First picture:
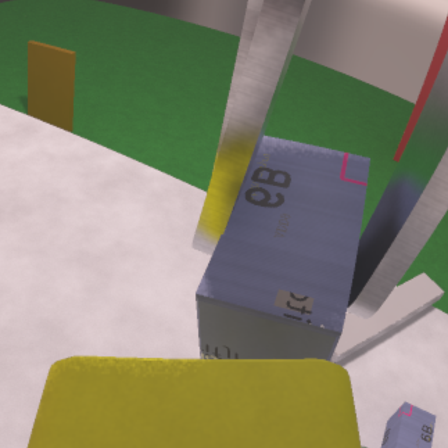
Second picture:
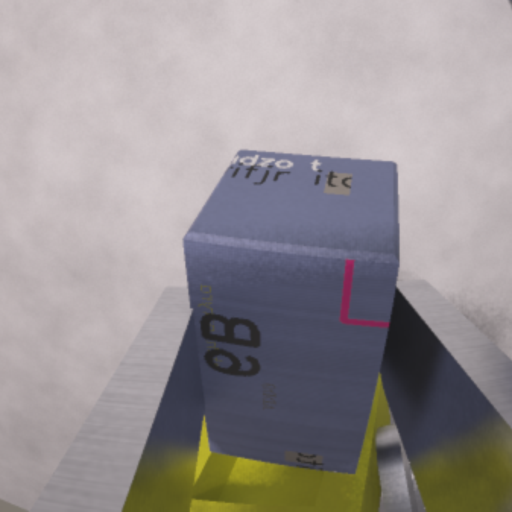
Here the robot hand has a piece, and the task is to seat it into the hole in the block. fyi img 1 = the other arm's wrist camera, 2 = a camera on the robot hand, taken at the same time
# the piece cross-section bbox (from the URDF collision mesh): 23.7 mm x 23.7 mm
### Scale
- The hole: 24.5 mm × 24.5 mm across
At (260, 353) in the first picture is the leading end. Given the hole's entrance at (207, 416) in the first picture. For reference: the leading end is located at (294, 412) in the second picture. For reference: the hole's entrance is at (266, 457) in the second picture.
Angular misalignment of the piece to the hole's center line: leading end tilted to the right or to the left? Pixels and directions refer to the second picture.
left

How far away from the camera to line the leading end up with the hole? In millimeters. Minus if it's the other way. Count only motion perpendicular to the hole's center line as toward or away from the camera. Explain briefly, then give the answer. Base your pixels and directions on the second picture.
The second picture: leading end at (294, 412), hole at (266, 457)
The first picture: leading end at (260, 353), hole at (207, 416)
Let g be the gap along the axis, d the offset away from the second picture's camera, and s the offset to the right in the second picture
s ≈ 7.9 mm
In the second picture it looks 5.9 mm out along the axis: 0.72 g + 0.69 d - 0.04 s = 5.9
In the first picture it looks 11.1 mm out along the axis: 0.87 g - 0.44 d - 0.22 s = 11.1
Solving: g = 12.6 mm, d = -4.2 mm
Answer: 4.2

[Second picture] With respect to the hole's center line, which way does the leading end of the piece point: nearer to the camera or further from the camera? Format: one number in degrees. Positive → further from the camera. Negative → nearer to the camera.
16

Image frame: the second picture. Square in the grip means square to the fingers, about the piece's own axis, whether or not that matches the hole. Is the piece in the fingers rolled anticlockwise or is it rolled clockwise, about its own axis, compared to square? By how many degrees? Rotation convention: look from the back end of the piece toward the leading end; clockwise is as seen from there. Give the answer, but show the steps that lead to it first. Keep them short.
Across its leading end, its midline runs from (233, 402) to (357, 420)
Square in the fingers, that would run from (230, 413) to (357, 408)
So it's rolled about 13° clockwise
Answer: clockwise, 13 degrees

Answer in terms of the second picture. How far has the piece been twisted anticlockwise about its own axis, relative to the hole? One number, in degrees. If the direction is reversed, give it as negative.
2

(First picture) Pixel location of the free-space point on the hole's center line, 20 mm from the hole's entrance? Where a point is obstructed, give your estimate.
(210, 321)

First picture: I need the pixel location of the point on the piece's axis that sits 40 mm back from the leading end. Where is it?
(306, 200)

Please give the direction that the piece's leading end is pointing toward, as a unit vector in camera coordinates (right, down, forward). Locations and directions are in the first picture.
[-0.38, 0.75, -0.54]

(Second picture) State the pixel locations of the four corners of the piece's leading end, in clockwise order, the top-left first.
(248, 359), (362, 374), (350, 472), (215, 451)

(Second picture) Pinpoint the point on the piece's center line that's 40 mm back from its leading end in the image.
(303, 230)

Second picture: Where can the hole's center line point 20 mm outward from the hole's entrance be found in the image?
(236, 384)

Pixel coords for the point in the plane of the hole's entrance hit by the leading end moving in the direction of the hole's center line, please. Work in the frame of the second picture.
(310, 457)

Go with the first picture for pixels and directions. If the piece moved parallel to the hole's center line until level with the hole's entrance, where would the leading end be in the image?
(263, 416)
